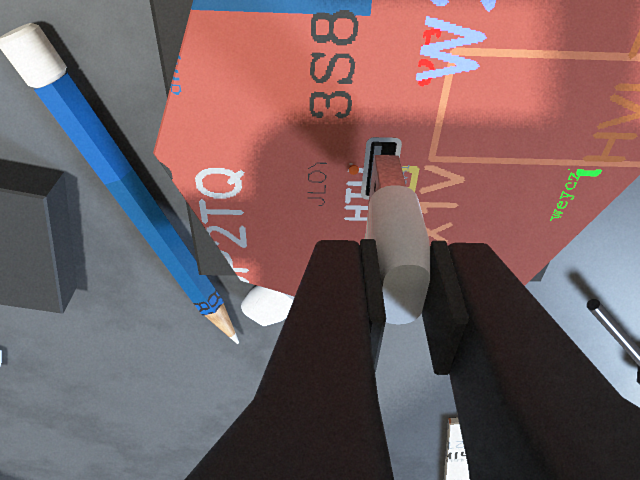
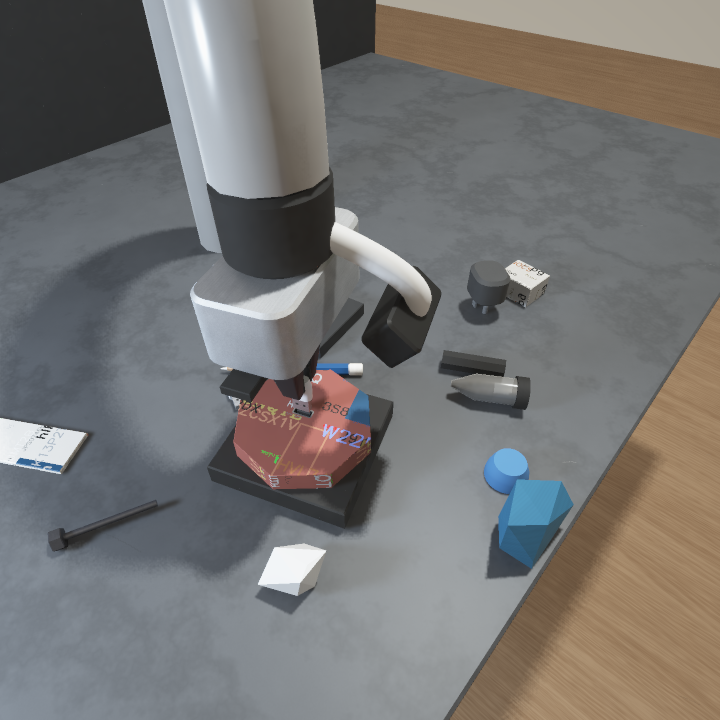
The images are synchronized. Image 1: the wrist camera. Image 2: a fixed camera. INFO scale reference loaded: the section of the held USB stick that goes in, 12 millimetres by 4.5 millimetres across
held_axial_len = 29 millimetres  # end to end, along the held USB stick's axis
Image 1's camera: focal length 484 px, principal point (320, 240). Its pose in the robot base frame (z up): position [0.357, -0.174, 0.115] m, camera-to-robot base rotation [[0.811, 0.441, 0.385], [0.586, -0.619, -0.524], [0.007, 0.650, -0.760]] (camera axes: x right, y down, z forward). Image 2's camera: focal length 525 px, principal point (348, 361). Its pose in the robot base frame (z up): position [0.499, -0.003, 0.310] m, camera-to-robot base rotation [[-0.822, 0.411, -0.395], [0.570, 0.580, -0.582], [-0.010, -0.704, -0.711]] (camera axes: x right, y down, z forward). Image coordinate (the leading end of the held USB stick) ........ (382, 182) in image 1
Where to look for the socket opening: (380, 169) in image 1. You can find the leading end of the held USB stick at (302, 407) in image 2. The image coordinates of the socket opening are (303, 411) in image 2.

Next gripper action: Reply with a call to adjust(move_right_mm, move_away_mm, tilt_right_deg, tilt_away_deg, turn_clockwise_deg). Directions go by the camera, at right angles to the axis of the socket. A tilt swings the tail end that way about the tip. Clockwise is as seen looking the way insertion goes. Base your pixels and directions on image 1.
adjust(0.0, 0.0, 0, 0, 0)
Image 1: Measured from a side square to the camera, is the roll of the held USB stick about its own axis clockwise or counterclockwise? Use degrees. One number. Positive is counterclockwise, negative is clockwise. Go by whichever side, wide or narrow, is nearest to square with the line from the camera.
-15
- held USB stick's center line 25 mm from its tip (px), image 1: (399, 275)
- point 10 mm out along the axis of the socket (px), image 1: (386, 200)
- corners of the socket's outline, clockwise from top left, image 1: (371, 141), (397, 142), (388, 196), (365, 195)
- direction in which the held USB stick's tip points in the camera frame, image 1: [0.00, -0.65, 0.76]
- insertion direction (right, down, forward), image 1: [-0.01, -0.65, 0.76]
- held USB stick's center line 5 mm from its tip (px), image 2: (302, 403)
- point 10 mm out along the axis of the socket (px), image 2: (302, 402)
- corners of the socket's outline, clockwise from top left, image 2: (296, 406), (312, 411), (309, 417), (293, 412)
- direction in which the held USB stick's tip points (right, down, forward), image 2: [0.01, 0.71, 0.71]
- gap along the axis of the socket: 4.3 mm
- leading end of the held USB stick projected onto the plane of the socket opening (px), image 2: (303, 411)
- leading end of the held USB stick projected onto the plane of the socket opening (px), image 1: (380, 169)
